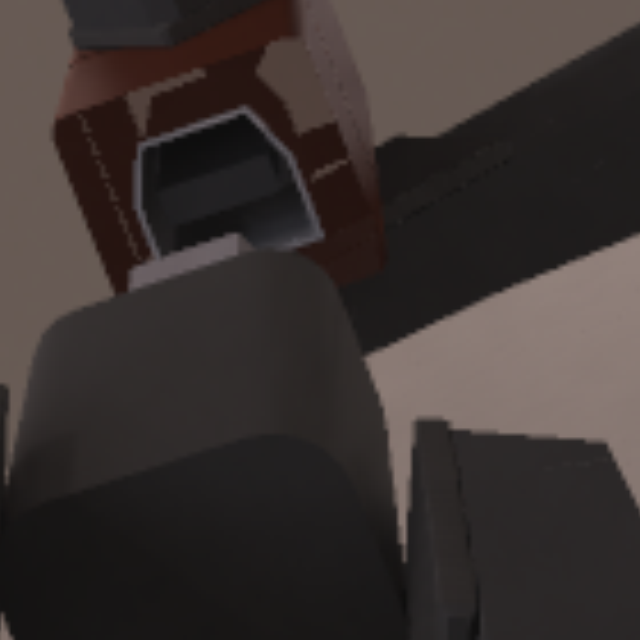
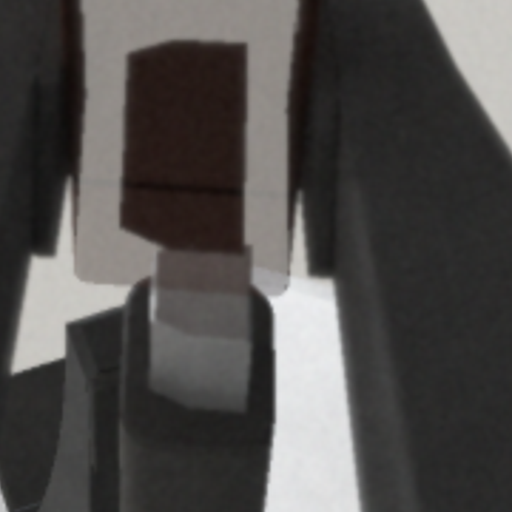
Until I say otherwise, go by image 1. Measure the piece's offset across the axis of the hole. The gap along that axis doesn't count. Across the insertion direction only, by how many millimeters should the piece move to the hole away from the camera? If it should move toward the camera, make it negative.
-1.7 mm
